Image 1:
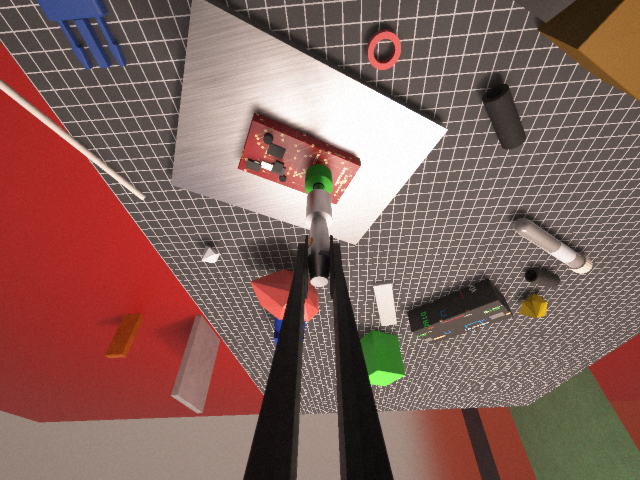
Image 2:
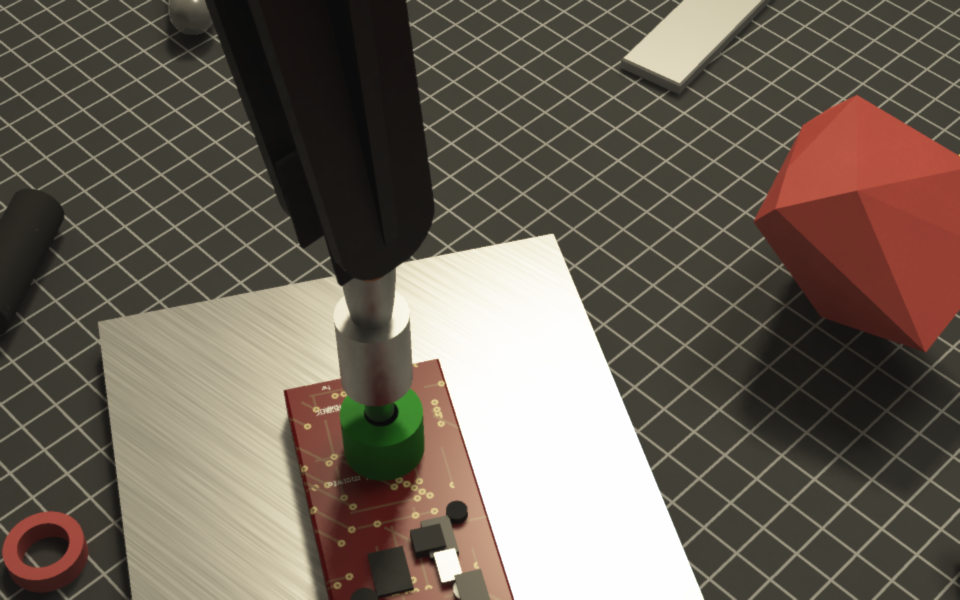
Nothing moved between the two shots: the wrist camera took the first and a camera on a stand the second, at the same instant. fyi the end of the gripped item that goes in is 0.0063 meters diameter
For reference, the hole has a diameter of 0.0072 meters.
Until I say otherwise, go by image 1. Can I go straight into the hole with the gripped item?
Yes. It's lined up and straight, so guide it straight in.
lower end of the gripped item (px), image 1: (318, 187)
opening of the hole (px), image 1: (318, 187)
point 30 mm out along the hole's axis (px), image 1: (318, 219)
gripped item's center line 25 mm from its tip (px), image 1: (319, 213)
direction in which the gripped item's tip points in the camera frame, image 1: [-0.02, -0.74, 0.67]
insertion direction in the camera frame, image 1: [-0.02, -0.73, 0.68]
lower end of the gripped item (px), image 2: (379, 411)
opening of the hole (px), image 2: (381, 412)
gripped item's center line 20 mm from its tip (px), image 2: (374, 351)
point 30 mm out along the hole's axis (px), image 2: (373, 321)
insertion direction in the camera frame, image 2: [0.00, 0.66, 0.75]
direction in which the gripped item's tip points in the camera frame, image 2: [0.00, 0.66, 0.75]
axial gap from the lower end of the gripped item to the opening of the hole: 0 mm
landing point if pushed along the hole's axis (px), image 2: (380, 412)
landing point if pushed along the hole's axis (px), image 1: (318, 187)
